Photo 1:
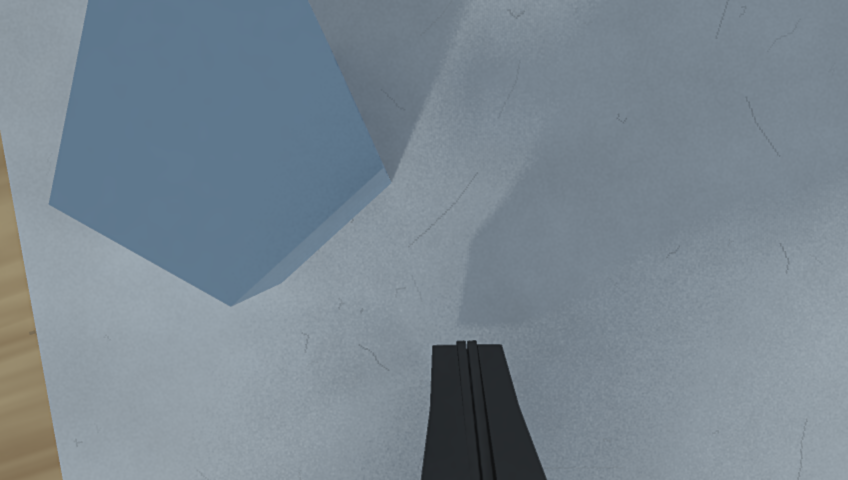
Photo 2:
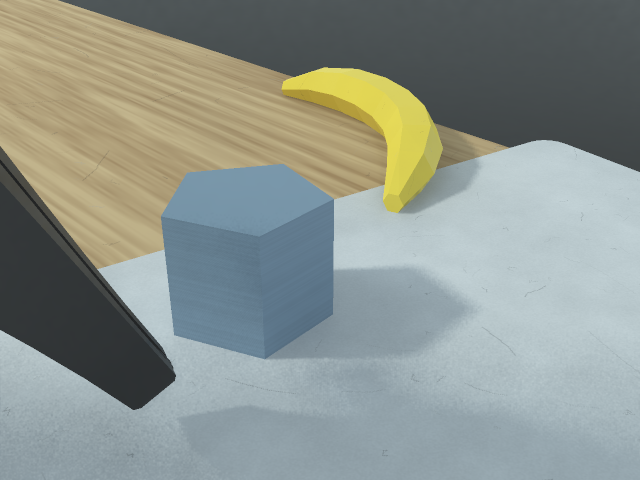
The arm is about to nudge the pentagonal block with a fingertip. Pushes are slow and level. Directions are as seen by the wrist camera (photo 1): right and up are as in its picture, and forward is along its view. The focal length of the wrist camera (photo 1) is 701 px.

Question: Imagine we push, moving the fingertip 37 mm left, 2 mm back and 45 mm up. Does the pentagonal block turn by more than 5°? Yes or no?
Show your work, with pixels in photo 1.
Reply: The push goes from (465, 365) to (278, 137).
In photo 1, it goes mostly up.
The center of mass is at (243, 146). Projected to the push's height, it's at (250, 149).
The push's line passes right of the center of mass.
Pushing up, right of the center of mass, turns it counterclockwise.
Answer: Yes
